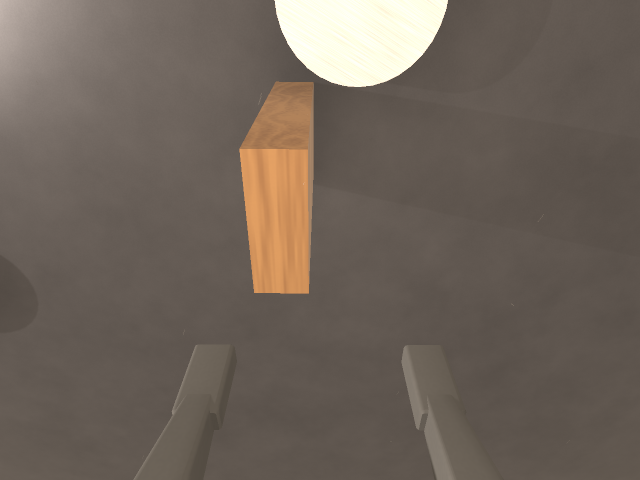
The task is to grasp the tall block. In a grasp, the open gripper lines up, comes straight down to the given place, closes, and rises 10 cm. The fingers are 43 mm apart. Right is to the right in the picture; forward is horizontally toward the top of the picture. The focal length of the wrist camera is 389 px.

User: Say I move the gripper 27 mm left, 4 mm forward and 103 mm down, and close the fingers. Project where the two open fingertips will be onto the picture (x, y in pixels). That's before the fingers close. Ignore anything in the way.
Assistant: [219, 182] and [309, 182]

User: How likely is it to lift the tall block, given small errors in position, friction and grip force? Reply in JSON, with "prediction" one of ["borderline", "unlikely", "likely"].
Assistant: {"prediction": "borderline"}
